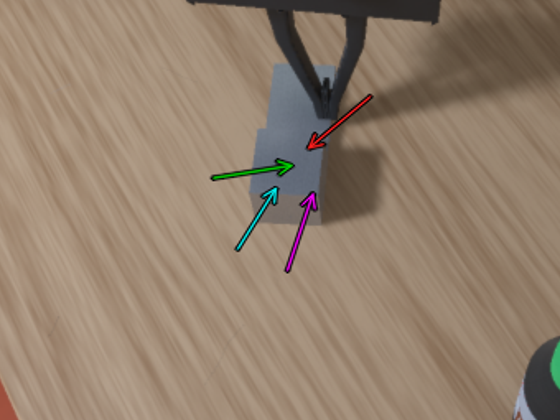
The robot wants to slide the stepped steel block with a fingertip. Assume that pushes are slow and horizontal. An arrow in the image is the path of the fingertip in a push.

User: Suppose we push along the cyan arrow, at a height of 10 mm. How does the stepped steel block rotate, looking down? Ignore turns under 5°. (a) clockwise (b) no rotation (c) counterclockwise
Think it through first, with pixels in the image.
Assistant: The push goes from (237, 249) to (275, 188).
In the image, it goes mostly up.
The center of mass is at (293, 157).
The push's line passes through the center of mass.
Pushing up, through the center of mass, slides it with almost no turn.
Answer: b
